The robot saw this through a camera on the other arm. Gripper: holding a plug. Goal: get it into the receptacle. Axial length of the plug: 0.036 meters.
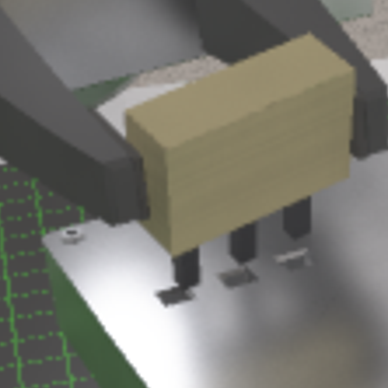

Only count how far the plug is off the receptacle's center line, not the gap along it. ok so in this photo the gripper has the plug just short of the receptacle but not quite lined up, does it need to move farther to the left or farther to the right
farther to the left
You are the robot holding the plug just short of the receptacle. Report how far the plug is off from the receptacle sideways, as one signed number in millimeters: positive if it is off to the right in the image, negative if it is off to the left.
+1.4 mm
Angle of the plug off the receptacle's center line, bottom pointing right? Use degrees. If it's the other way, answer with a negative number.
-4
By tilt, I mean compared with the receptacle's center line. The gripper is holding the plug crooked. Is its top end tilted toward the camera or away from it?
toward
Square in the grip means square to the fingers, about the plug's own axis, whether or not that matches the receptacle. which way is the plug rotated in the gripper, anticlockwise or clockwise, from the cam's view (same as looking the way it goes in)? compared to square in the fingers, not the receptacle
anticlockwise
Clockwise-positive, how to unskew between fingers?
+10°
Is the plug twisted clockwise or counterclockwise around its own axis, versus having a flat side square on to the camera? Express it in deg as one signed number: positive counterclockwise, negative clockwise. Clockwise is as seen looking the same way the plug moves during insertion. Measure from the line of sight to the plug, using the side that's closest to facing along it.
33
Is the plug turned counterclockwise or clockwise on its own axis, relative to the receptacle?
Counterclockwise
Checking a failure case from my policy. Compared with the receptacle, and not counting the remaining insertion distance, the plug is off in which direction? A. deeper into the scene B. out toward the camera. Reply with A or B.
A
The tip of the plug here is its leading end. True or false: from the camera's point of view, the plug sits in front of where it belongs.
False
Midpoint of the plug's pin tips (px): (242, 256)
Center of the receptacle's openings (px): (237, 277)
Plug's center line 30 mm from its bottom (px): (240, 119)
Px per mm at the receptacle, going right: 5.5
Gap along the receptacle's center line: 1.9 mm
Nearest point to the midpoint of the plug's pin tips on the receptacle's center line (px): (236, 267)
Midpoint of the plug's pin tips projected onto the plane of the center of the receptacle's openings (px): (243, 266)
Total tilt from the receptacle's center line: 15°
